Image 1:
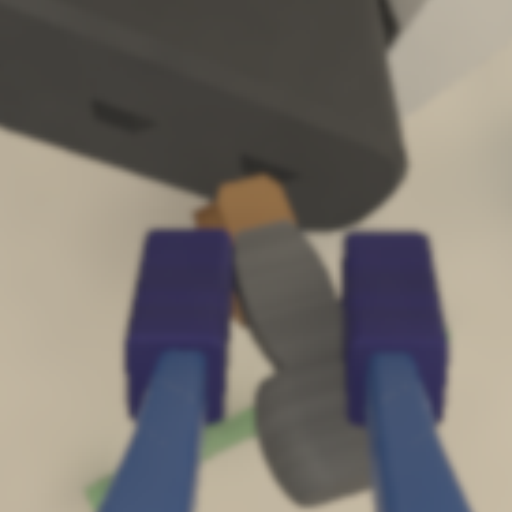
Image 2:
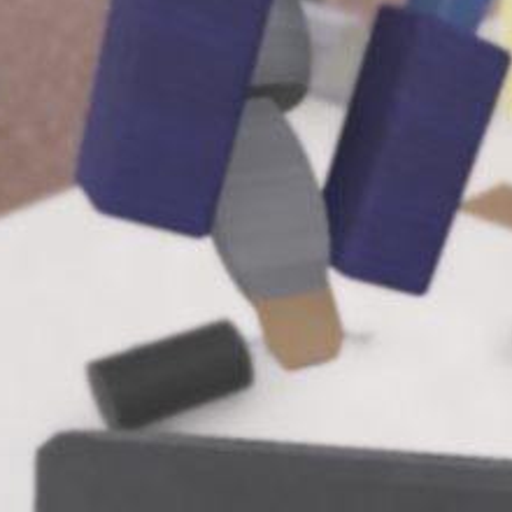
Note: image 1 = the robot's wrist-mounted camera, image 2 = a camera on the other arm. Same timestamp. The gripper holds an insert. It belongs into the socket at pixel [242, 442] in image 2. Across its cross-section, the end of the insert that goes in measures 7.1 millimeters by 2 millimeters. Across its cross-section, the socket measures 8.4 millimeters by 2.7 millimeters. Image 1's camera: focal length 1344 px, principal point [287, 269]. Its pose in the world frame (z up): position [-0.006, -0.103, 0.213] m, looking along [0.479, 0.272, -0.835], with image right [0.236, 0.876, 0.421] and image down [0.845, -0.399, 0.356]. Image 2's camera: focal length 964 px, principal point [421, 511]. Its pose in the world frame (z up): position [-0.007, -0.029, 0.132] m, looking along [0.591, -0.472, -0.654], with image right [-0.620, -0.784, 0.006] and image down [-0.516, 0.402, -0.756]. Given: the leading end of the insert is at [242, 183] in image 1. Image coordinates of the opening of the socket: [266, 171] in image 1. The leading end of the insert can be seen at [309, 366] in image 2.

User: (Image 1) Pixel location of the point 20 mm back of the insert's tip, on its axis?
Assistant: [307, 350]
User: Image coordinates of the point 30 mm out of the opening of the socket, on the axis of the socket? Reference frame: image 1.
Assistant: [290, 395]
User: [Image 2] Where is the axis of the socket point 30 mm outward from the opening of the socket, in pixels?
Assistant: [260, 90]
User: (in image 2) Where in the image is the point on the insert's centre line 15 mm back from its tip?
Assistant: [258, 192]
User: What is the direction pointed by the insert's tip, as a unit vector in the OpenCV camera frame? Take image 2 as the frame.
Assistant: [0.27, 0.96, 0.06]
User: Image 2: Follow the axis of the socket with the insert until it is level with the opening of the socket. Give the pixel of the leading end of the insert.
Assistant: [304, 449]
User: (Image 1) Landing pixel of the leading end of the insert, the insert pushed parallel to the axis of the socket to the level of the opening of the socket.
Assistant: [237, 135]
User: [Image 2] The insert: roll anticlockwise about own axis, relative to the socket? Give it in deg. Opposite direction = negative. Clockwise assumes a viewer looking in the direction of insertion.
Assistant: 26
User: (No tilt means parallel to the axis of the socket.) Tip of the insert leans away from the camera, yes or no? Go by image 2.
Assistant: No
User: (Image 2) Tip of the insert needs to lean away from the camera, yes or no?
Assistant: Yes
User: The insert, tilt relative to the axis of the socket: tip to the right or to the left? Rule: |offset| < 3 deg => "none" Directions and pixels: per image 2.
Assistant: Right
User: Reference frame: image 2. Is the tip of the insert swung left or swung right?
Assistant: It's swung right.
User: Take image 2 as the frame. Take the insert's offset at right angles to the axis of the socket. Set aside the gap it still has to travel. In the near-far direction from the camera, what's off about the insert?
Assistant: It's too near the camera.
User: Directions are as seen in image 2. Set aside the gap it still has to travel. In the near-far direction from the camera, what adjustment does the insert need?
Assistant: Move it farther from the camera.
